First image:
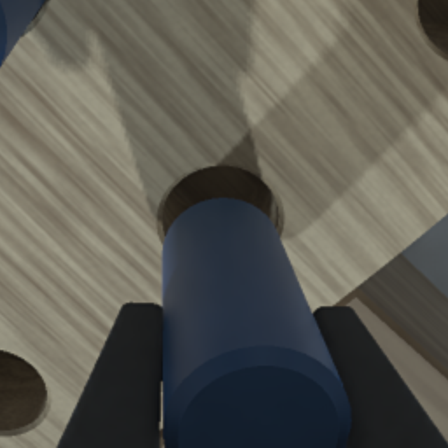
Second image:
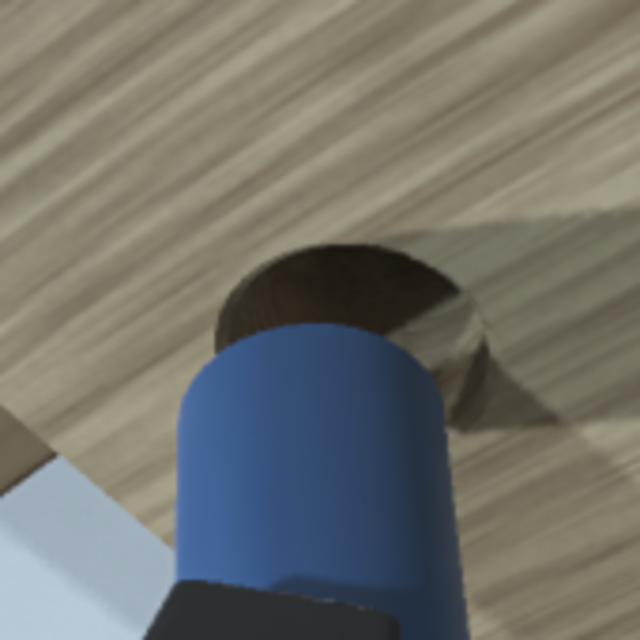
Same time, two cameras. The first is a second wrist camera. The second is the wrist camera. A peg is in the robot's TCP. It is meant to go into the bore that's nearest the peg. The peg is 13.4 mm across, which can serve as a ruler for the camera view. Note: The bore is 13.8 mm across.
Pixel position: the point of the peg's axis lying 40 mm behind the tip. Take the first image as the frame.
(256, 422)
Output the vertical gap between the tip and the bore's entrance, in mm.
4 mm
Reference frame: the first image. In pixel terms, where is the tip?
(221, 252)
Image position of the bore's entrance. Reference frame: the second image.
(356, 357)
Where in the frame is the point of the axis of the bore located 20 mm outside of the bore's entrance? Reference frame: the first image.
(229, 310)
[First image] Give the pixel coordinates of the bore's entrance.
(220, 221)
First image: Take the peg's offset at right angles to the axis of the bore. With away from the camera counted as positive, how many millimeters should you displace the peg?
-2 mm
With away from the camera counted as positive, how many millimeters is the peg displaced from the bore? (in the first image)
2 mm
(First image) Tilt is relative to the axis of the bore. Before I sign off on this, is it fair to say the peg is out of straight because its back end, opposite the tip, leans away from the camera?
No
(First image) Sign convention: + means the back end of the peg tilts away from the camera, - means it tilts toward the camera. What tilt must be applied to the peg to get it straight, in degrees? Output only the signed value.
+9.3
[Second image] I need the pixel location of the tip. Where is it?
(310, 411)
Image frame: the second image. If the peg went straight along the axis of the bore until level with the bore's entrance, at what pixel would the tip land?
(322, 353)
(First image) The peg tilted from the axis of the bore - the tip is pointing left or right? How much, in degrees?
Left, 2.0°
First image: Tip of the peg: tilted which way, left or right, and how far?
2.0° to the left
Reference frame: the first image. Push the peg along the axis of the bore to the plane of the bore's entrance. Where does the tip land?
(219, 234)
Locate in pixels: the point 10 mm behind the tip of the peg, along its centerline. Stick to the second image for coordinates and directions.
(317, 559)
